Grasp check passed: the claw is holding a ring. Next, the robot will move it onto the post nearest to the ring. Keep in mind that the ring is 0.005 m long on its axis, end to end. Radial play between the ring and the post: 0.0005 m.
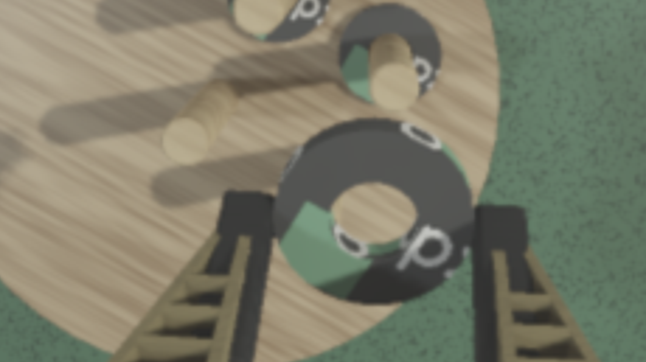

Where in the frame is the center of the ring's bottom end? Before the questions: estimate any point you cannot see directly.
(374, 206)

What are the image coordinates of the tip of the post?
(394, 88)

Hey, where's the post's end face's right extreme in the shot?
(416, 88)

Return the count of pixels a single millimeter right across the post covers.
4.6

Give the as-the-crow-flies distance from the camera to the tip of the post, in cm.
22.4 cm

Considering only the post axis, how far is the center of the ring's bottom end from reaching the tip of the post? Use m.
Hard to tell from nearly end-on: about 0.076 to 0.099 m. A side view would settle it.

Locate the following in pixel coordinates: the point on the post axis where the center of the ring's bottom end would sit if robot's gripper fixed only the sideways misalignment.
(406, 189)

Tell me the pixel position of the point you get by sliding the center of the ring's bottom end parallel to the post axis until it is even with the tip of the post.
(373, 99)

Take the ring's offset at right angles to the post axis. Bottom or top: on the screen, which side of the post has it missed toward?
bottom

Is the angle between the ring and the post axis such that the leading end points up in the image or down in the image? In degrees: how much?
Can't tell exactly from this view: probably between 20° up and 10° down. A closer look or another angle would help.

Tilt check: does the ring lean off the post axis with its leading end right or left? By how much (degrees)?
Unclear from this view: probably between 3° left and 27° right. I'd look again from closer, or from another side.
